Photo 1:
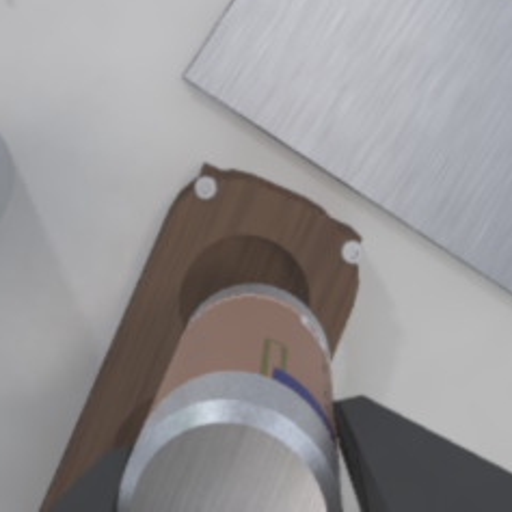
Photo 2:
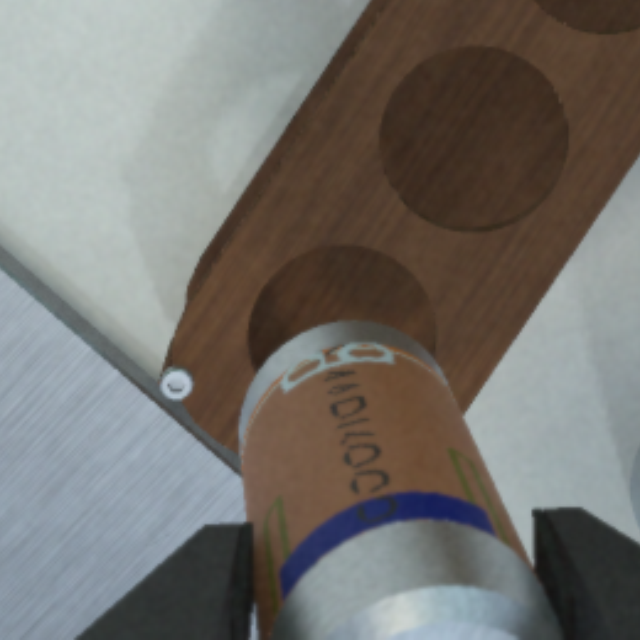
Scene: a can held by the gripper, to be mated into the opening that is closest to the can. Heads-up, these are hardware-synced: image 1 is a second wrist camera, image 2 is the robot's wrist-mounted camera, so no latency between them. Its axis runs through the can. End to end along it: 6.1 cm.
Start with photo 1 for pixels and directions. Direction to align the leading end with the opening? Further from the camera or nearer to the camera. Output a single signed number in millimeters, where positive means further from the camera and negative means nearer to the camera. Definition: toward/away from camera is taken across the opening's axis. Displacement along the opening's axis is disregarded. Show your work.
Photo 1: leading end at (254,356), opening at (244,301)
Photo 2: leading end at (345,417), opening at (342,336)
Let g be the gap along the axis, d the offset away from photo 1's camera, and s the offset to the right in photo 1
s ≈ 0.1 mm
In photo 1 it looks 10.5 mm out along the axis: 0.26 g + 0.96 d = 10.5
In photo 2 it looks 10.5 mm out along the axis: 0.41 g - 0.91 d - 0.03 s = 10.5
Solving: g = 31.2 mm, d = 2.5 mm
Answer: -2.5
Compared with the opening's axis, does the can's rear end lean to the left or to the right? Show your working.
Leading end at (254,356)
50 mm back along its center line: (234,483)
If it were straight, that would be at (276,479)
The difference has a component of 41.7 px to the left
At about 7.16 px/mm, that's 41.7 / 7.16 = 5.8 mm
Its rear end leans asin(5.8 / 50) = 7° that way, so its leading end points to the right
Answer: left
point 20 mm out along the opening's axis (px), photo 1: (249,327)
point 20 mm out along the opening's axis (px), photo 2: (344,395)
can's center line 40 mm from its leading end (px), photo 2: (396,607)
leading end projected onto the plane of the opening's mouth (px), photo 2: (341,322)
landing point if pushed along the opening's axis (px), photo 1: (247,311)
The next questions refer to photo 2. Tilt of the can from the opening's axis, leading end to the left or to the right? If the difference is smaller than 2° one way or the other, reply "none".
left
